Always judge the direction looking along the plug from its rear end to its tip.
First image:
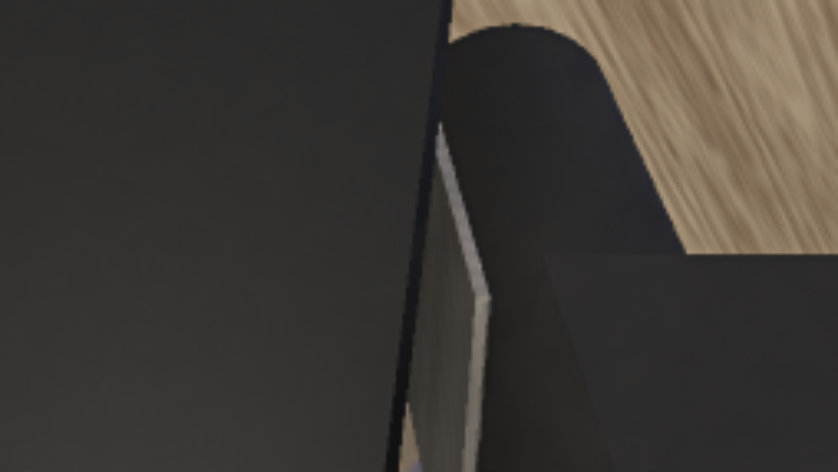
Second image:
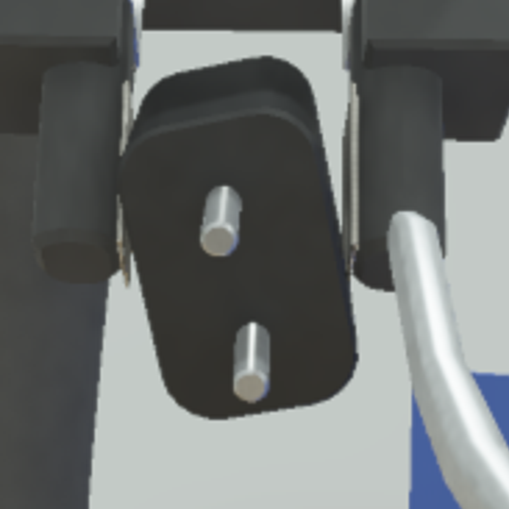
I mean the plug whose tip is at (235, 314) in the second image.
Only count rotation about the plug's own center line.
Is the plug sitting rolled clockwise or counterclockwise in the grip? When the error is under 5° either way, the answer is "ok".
Clockwise
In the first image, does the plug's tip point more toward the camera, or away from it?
Away
